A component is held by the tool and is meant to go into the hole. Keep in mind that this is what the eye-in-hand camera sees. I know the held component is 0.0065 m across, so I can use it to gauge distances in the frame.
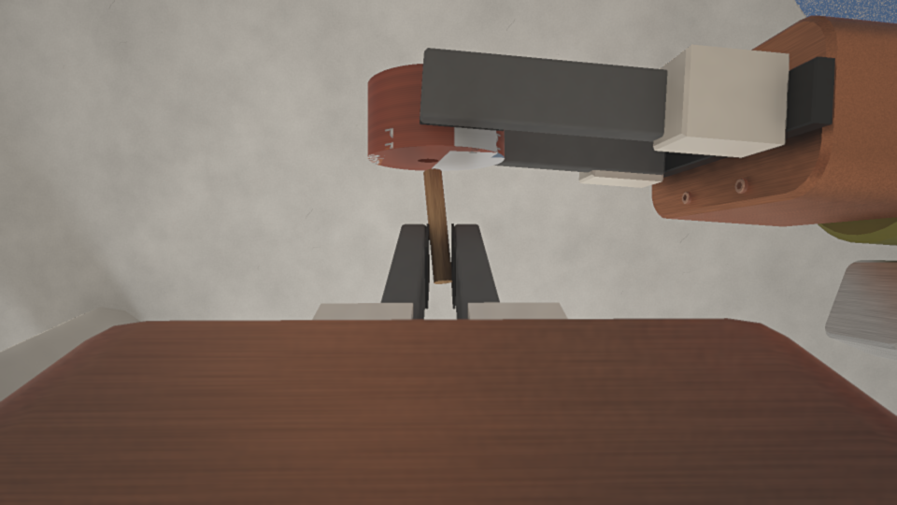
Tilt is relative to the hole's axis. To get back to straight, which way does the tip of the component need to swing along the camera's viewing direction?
Toward the camera

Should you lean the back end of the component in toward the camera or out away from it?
away

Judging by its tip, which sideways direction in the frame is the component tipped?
Left

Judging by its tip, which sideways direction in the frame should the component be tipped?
Right

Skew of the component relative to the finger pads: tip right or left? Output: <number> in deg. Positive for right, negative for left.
-5

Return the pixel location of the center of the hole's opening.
(428, 160)

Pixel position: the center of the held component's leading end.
(432, 172)

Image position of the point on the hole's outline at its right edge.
(438, 160)

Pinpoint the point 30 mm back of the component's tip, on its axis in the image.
(440, 255)

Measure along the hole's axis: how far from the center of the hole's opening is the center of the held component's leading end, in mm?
4 mm

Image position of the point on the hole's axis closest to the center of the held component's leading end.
(428, 173)

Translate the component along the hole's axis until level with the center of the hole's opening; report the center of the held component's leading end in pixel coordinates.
(432, 159)
